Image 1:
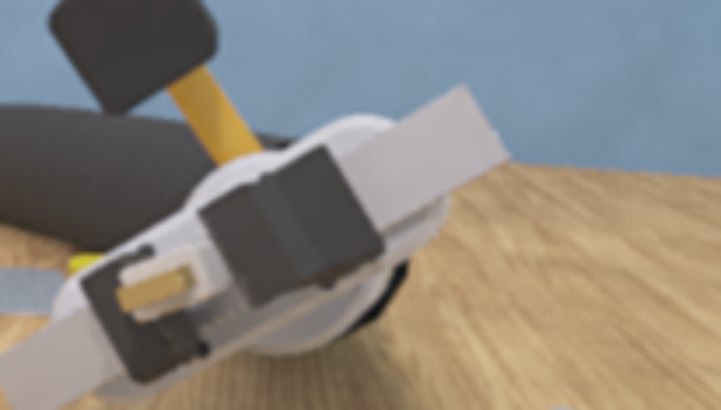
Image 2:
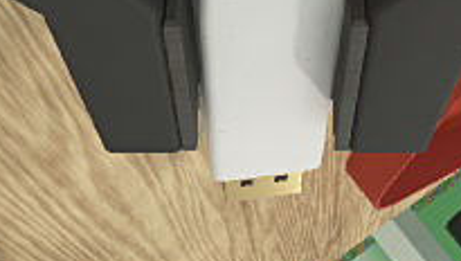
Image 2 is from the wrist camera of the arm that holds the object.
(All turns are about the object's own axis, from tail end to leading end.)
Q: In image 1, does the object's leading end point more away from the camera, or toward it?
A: toward
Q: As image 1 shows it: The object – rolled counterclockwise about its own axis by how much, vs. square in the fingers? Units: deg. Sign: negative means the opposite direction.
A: -9.2
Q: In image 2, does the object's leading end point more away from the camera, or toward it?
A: away
